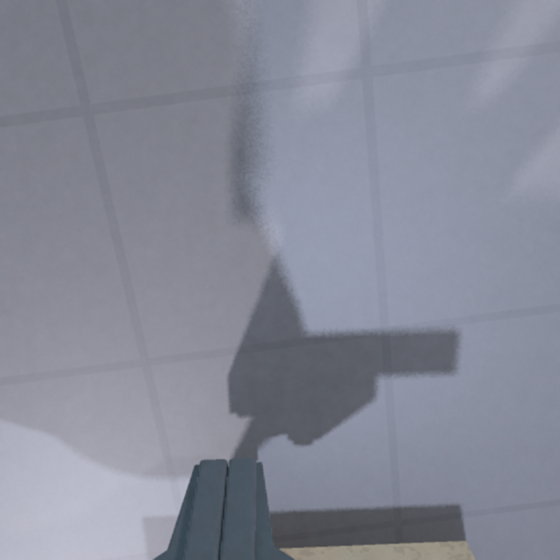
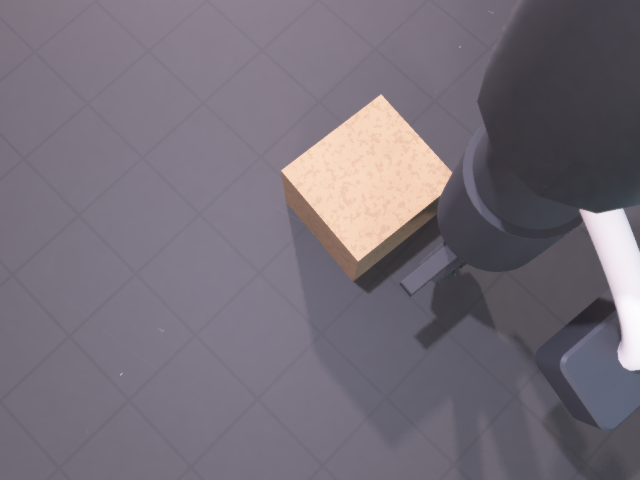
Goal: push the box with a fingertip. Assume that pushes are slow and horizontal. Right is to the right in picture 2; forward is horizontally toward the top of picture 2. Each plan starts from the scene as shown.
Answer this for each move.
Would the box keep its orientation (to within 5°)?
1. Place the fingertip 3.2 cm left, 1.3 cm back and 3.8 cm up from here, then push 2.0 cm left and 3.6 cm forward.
Yes
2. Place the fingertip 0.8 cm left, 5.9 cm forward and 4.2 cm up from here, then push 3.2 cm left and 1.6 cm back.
Yes
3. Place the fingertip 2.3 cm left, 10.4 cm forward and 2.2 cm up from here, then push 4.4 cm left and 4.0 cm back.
No
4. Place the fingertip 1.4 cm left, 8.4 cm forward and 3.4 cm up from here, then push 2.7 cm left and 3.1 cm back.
Yes
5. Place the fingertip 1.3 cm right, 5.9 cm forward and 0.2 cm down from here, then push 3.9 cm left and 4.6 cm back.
No
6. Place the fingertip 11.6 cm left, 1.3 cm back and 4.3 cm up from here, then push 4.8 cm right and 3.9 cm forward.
Yes
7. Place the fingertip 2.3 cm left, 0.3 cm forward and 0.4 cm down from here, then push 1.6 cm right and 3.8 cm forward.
No
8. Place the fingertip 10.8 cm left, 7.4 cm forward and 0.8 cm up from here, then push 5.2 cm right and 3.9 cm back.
Yes
